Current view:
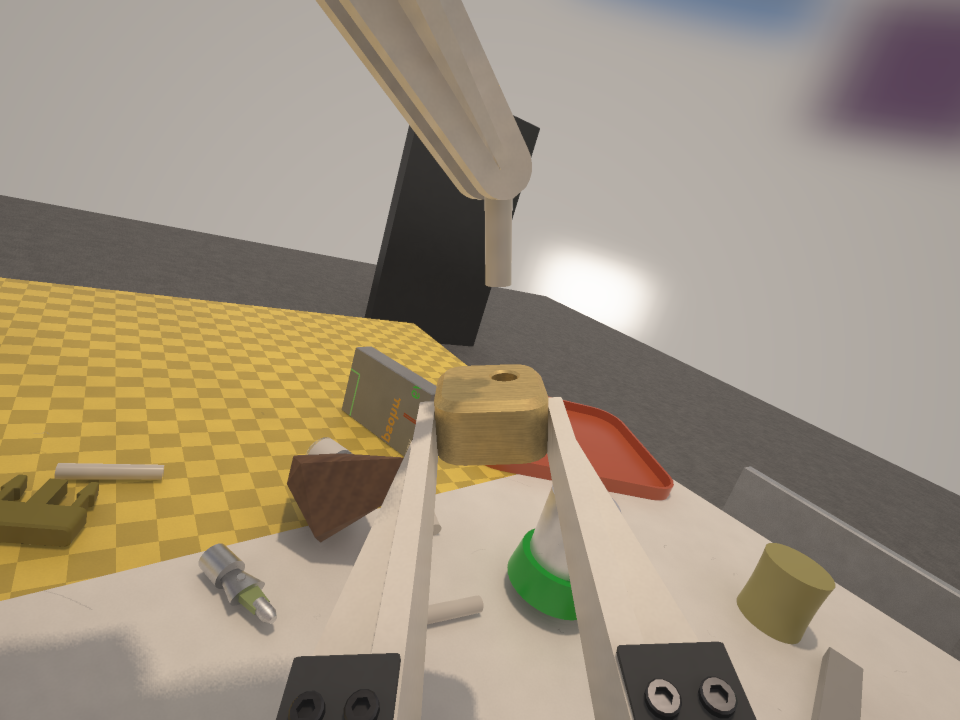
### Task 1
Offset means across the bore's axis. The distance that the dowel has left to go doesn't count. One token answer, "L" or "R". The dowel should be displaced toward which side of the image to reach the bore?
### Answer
R
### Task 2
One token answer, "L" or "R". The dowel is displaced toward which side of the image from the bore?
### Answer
L
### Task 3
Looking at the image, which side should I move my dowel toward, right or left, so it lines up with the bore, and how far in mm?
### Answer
Right, 1.3 mm
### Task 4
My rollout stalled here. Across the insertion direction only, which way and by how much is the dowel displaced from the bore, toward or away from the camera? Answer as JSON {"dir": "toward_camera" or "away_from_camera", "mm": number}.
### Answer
{"dir": "toward_camera", "mm": 2.0}
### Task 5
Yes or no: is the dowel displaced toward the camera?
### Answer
Yes
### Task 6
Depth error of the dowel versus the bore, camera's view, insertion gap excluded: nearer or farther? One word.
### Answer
nearer
